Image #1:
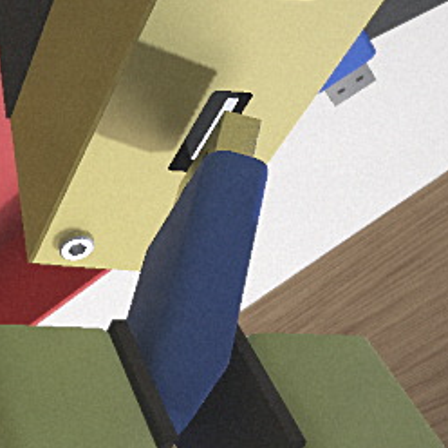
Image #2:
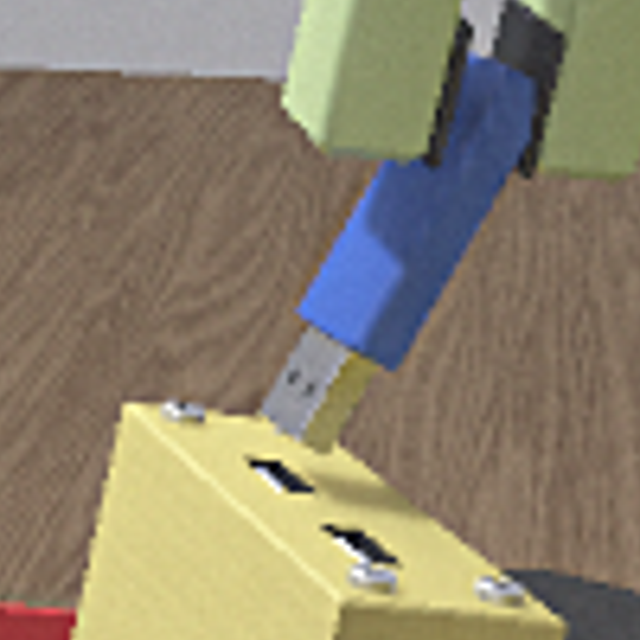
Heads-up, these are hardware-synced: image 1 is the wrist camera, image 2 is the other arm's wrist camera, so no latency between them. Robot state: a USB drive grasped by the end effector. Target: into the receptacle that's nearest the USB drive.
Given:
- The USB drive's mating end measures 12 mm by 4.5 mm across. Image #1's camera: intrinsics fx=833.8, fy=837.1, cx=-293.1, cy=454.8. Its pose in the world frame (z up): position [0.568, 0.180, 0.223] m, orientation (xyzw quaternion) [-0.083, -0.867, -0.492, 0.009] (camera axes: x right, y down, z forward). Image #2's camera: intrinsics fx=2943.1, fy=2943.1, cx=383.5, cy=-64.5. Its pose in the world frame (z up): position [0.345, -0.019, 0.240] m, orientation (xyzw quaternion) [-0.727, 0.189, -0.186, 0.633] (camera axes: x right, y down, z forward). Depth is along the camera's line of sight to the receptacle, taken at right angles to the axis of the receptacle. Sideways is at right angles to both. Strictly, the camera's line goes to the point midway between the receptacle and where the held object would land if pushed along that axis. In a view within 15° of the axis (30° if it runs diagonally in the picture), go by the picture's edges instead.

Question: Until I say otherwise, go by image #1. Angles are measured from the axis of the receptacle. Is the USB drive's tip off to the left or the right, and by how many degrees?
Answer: The right, 16°
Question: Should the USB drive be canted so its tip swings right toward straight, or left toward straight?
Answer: Left
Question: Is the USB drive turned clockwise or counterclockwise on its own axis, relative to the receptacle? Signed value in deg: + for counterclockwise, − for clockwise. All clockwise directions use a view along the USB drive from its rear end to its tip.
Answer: 1
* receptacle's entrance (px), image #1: (208, 133)
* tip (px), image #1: (218, 153)
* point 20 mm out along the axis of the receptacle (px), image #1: (242, 241)
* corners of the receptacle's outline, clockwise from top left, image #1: (213, 89), (255, 92), (203, 173), (166, 170)
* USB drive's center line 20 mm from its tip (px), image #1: (192, 256)
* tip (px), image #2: (291, 435)
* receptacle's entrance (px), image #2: (279, 475)
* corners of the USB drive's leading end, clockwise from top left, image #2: (257, 412), (287, 429), (327, 458), (295, 441)
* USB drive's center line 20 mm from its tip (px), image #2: (380, 281)
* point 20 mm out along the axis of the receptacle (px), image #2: (317, 305)
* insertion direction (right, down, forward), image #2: [-0.22, 0.97, 0.05]
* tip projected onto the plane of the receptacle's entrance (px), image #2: (282, 477)
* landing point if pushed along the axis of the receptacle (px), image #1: (210, 128)
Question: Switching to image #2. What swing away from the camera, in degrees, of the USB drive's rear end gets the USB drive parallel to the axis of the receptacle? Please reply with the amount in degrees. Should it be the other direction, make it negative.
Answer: -9
